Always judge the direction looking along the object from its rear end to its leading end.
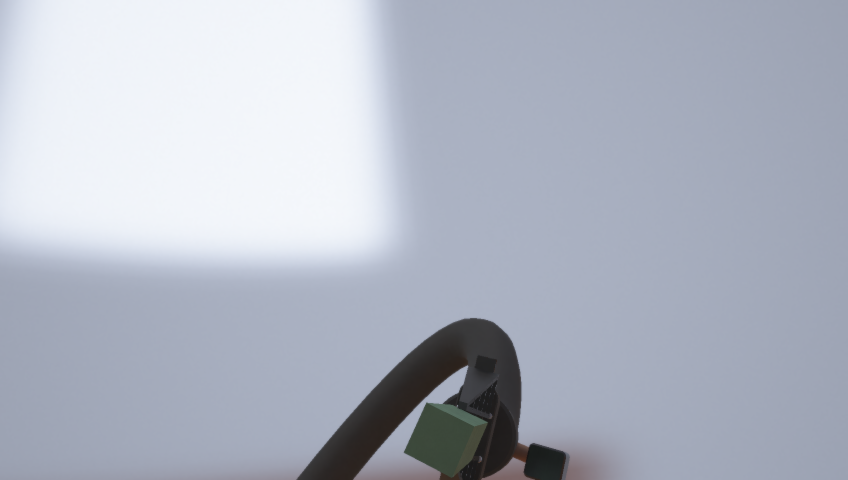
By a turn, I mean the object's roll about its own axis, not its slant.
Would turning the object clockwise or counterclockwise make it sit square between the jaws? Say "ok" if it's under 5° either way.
Clockwise
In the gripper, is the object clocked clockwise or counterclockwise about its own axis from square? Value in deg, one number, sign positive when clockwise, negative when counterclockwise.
-10
